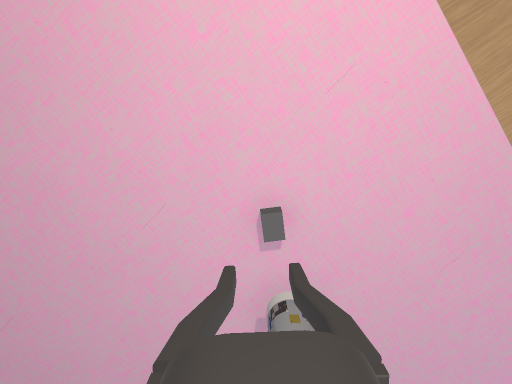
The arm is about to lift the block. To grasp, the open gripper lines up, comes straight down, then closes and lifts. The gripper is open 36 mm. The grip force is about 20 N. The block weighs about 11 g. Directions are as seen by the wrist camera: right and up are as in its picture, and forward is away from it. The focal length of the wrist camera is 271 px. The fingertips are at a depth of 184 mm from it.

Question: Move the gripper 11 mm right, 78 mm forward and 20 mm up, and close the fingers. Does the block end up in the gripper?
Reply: No.
